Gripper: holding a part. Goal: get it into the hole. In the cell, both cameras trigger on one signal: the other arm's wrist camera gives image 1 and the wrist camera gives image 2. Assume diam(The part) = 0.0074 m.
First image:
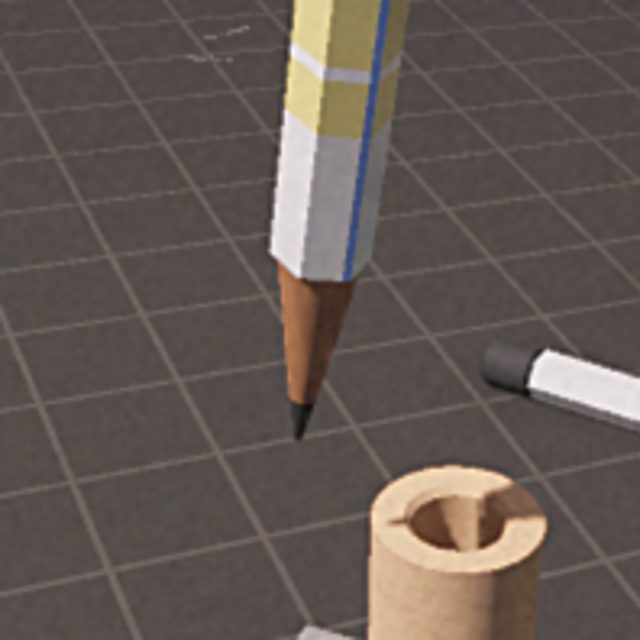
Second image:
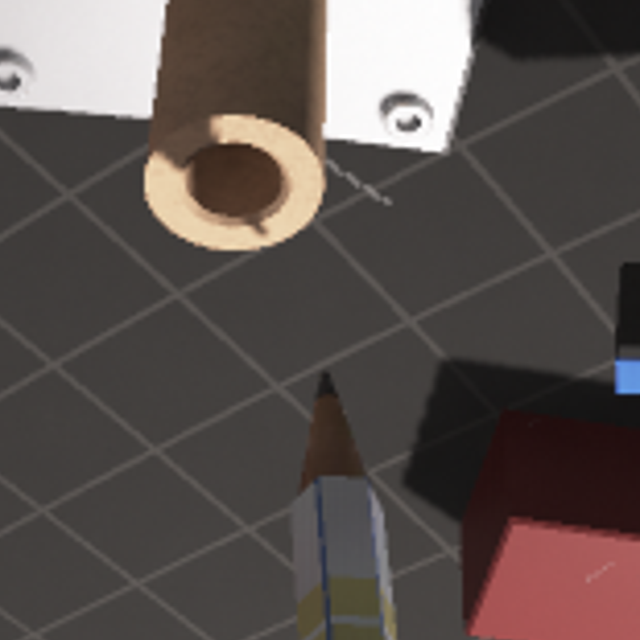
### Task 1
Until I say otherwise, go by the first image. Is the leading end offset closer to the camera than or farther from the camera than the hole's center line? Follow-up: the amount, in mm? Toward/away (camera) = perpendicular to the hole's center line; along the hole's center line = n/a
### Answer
closer, 4.8 mm
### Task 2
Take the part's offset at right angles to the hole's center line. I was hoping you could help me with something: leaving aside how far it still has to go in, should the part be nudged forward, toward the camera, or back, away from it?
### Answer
back
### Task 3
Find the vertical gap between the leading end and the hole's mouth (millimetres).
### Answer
11.3 mm
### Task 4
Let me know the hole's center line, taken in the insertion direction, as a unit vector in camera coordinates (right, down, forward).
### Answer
[-0.09, 0.81, 0.58]
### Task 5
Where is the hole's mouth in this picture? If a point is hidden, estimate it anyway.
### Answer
(458, 517)
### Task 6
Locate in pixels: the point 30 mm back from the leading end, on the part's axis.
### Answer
(340, 105)
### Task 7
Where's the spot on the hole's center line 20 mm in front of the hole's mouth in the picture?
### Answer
(470, 320)
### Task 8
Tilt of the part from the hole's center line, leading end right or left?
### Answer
left
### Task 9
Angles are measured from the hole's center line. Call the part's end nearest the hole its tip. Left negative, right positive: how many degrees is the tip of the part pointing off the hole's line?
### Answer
-6°
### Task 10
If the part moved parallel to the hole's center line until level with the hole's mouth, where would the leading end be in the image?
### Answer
(299, 548)
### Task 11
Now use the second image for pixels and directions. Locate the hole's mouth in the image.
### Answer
(233, 184)
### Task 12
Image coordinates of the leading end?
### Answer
(324, 373)
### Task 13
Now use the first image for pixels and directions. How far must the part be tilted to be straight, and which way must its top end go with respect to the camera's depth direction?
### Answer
5 degrees, top end away from the camera
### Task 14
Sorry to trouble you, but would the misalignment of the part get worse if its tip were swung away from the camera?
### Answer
Yes
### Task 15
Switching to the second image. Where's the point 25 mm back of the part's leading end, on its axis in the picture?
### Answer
(342, 568)
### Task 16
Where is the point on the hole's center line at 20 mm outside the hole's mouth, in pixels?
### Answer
(223, 342)
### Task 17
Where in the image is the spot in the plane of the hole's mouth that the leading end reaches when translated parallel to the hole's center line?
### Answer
(326, 287)
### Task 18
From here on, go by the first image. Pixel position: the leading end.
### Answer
(298, 437)
